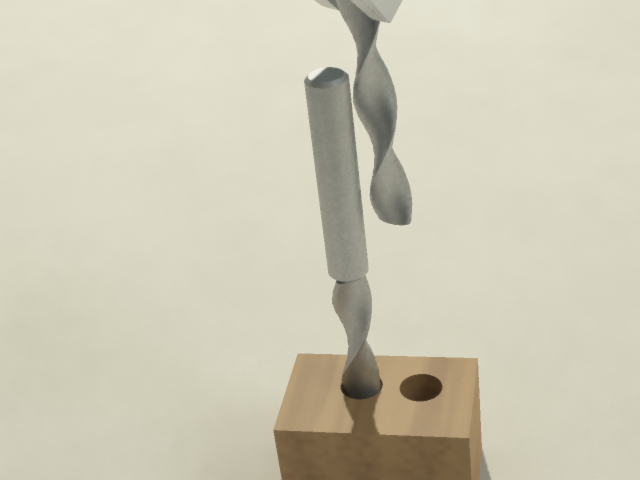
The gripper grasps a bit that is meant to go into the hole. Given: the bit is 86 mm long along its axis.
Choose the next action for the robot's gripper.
Tilt the bit's back end 4° right and 3° towards the camera, pivoting on its leading end. Shift the bit 2.3 mm right and 5.1 mm towards the camera. Then guide it straight in.
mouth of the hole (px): [420, 387]
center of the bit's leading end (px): [394, 219]
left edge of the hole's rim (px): [399, 389]
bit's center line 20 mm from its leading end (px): [377, 115]
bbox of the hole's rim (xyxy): [399, 374, 442, 401]
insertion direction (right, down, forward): [0.11, 0.85, 0.52]
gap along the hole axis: 34.4 mm
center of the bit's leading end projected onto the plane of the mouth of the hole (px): [407, 371]
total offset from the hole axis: 5.6 mm
